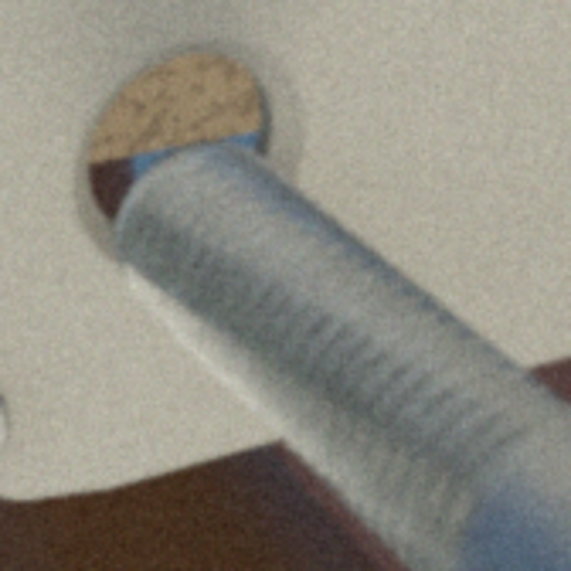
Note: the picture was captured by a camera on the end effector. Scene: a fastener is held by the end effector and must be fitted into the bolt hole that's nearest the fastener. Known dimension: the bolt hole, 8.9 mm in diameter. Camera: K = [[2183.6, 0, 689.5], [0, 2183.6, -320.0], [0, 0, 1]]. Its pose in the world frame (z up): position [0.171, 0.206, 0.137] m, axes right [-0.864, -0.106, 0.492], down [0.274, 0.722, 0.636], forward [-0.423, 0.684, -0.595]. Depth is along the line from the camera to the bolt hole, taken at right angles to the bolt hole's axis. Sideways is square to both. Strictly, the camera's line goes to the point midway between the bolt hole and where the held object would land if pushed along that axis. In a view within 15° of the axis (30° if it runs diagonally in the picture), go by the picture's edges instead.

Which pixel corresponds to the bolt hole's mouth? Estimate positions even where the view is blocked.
[193, 157]
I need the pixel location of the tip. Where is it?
[193, 219]
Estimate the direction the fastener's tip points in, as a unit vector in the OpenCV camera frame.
[-0.60, -0.19, 0.77]
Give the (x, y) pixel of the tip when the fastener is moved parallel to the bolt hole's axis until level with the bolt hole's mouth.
[189, 215]
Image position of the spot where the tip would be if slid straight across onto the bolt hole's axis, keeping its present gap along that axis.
[196, 160]
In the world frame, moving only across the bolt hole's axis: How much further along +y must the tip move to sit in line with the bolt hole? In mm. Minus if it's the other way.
-2.5
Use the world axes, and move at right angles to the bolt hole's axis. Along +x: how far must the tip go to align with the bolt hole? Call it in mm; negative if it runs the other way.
-0.8
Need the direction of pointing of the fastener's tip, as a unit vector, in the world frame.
[0.14, 0.46, -0.88]
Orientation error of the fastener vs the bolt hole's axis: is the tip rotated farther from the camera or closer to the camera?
Farther
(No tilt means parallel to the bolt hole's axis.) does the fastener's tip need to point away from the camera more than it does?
no
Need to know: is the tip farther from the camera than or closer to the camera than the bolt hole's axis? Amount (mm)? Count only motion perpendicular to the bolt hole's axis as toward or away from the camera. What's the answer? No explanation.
Farther, 2.2 mm
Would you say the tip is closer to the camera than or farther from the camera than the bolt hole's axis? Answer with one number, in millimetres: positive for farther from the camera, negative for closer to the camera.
2.2
